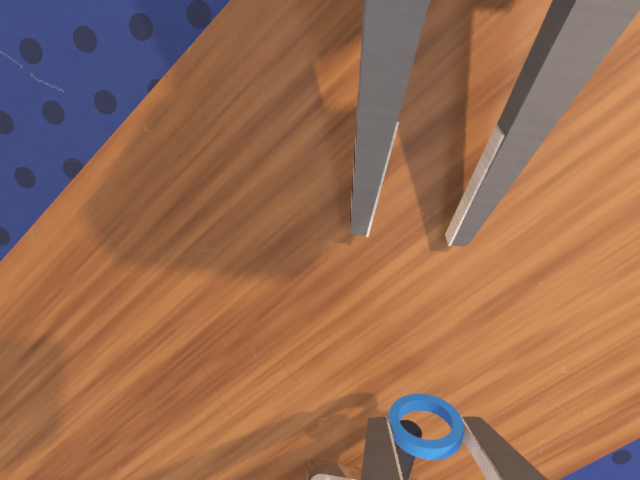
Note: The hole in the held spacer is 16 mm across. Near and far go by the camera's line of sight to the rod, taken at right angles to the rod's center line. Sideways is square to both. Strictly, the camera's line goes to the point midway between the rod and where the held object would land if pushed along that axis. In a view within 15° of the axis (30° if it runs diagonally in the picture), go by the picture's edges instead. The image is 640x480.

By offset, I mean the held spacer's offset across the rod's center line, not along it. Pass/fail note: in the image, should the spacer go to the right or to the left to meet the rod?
To the left
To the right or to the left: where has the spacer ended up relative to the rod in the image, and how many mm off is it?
To the right, 4.4 mm
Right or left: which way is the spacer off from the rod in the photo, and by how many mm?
Right, 4.4 mm
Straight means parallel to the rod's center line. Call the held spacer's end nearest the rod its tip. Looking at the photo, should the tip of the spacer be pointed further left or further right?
It should be pointed further left.
